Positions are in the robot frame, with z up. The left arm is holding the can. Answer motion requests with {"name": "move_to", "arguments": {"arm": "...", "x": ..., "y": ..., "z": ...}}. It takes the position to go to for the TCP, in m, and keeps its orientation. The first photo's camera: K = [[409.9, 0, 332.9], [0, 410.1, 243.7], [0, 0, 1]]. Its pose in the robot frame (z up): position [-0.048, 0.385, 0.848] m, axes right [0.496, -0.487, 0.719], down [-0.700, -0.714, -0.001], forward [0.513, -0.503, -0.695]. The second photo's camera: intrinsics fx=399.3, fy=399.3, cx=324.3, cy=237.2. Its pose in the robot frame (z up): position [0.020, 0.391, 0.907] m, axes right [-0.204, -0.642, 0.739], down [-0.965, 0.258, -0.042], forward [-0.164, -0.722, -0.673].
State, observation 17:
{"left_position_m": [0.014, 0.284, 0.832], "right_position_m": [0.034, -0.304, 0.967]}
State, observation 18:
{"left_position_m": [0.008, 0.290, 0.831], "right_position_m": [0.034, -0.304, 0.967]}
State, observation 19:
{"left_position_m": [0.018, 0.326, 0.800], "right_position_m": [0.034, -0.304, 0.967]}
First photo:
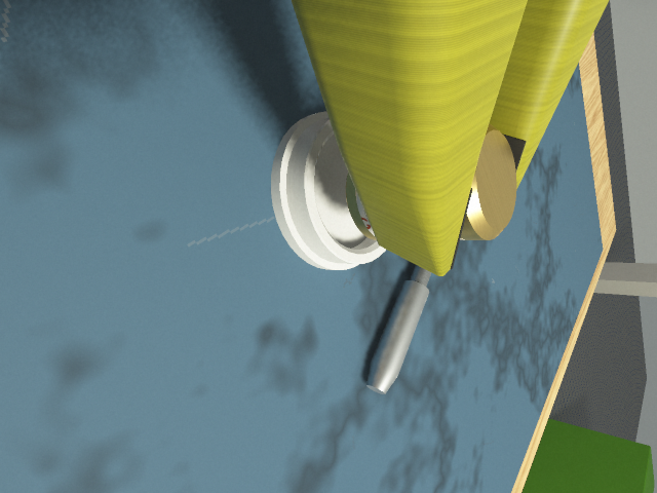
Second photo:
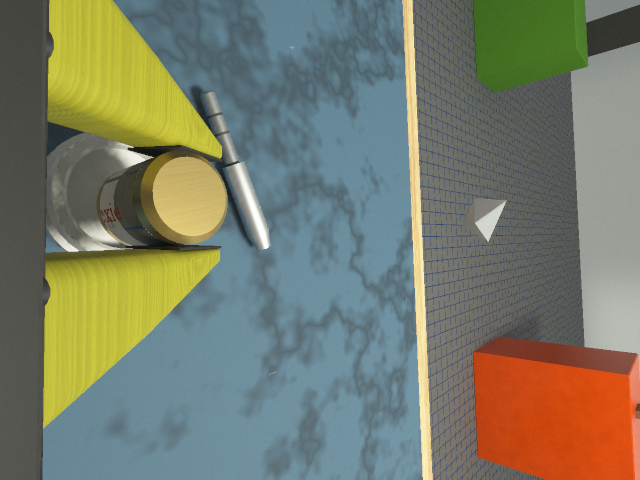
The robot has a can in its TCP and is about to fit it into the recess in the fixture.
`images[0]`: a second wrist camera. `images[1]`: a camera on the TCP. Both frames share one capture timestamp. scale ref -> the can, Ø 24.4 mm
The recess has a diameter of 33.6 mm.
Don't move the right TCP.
{"name": "move_to", "arguments": {"arm": "right", "x": 0.034, "y": -0.304, "z": 0.967}}
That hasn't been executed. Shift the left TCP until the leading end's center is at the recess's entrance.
{"name": "move_to", "arguments": {"arm": "left", "x": 0.022, "y": 0.325, "z": 0.793}}
